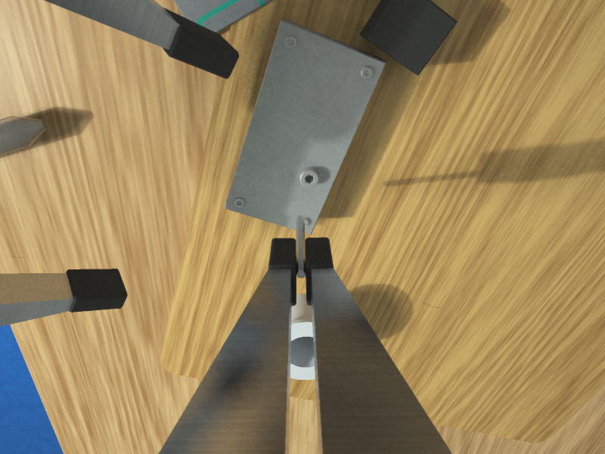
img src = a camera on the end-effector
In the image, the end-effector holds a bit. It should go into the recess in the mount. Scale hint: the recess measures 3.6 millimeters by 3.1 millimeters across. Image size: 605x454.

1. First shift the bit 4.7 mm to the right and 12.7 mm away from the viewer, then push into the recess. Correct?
No. That move goes the wrong way. Tilt the bit's tail end 4° away from the viewer, pivoting on its tip. Roll it 21° clockwise, as seen from its tail end. Shift the bit 4.7 mm to the right and 12.7 mm toward the viewer. Then push it straight in.

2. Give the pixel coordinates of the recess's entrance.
(309, 179)

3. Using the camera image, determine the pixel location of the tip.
(300, 218)

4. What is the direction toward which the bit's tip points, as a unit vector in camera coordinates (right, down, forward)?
[-0.01, -0.43, 0.90]

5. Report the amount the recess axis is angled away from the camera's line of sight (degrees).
23°

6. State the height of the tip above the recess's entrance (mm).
8.6 mm

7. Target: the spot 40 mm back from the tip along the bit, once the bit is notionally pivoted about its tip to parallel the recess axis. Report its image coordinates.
(302, 279)
